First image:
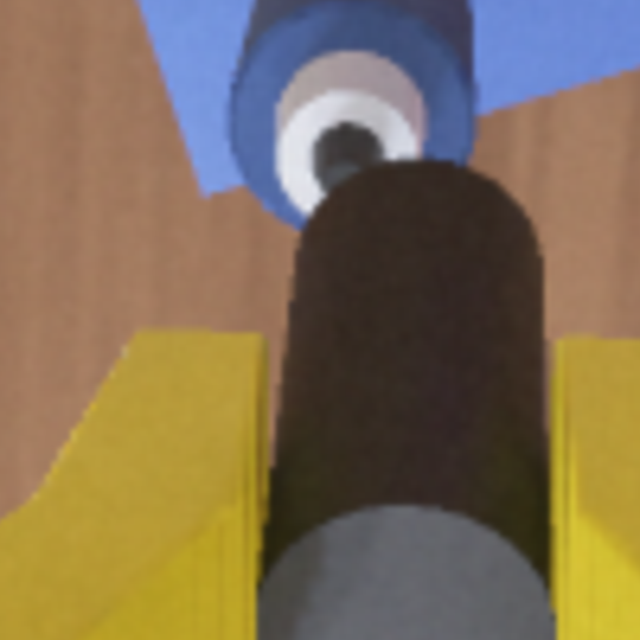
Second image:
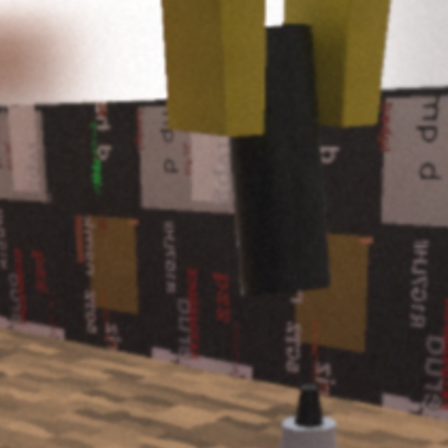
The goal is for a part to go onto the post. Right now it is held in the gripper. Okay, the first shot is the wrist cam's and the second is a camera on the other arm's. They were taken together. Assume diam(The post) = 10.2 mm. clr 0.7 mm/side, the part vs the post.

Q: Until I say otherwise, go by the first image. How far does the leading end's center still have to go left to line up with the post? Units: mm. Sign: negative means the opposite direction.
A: 5
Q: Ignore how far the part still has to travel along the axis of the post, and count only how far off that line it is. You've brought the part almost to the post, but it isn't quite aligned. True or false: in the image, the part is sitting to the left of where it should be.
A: False
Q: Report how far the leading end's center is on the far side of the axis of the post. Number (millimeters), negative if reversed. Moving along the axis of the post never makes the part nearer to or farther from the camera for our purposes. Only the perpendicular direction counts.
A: 0
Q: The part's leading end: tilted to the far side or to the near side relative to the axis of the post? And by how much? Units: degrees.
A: near side, 9.4°
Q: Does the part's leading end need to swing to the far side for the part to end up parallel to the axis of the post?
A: yes
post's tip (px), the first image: [345, 185]
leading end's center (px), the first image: [418, 268]
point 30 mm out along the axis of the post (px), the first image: [330, 330]
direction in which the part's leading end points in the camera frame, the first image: [0.04, -0.49, 0.87]
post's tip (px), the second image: [309, 387]
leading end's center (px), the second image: [286, 291]
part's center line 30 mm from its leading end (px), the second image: [271, 101]
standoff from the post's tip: 17 mm
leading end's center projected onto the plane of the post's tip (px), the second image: [285, 391]
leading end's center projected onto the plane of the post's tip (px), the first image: [420, 191]
